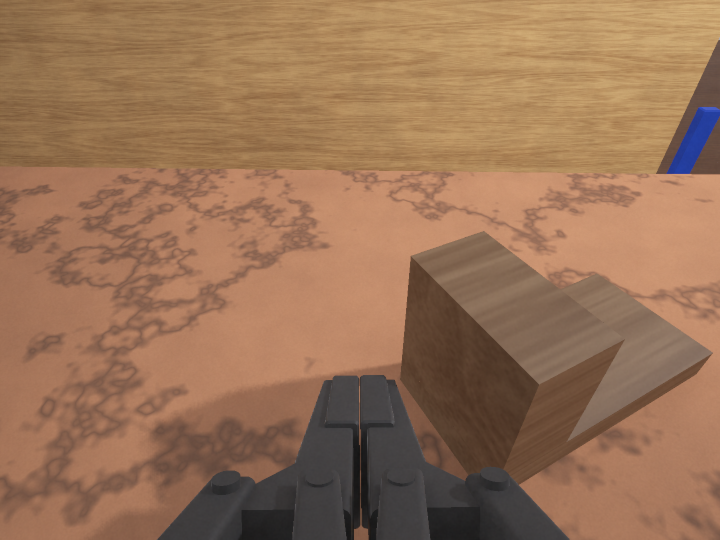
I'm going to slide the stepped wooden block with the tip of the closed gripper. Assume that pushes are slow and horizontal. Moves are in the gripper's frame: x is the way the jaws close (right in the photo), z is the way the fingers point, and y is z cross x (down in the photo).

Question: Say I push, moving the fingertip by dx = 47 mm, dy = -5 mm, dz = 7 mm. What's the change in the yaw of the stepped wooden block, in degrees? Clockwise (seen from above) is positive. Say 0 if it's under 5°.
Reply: -13

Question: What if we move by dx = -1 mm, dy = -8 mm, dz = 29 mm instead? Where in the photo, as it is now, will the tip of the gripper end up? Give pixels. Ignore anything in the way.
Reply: [357, 361]

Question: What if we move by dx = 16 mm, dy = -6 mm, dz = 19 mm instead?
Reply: [407, 376]
